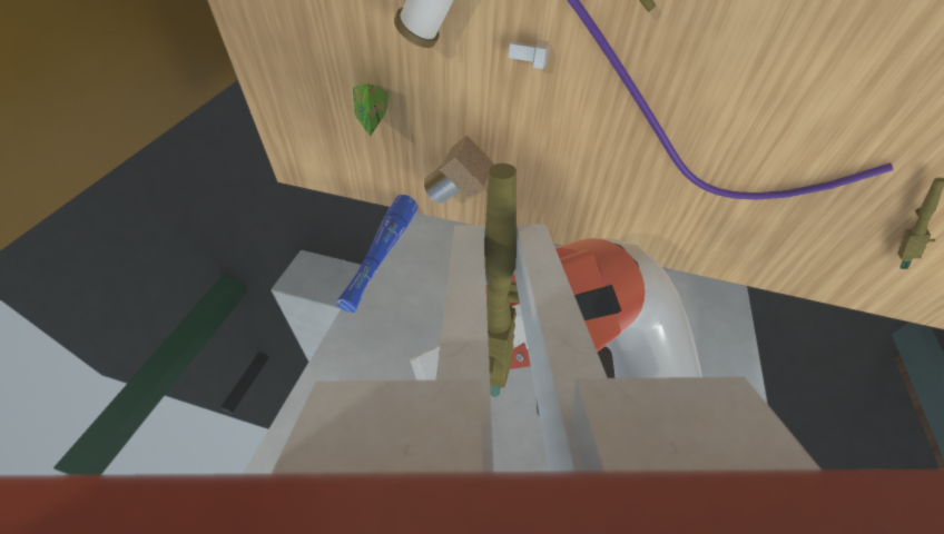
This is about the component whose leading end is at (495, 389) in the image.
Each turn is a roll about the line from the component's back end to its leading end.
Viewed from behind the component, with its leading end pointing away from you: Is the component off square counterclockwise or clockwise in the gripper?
clockwise
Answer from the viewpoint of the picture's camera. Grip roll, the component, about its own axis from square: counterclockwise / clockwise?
clockwise
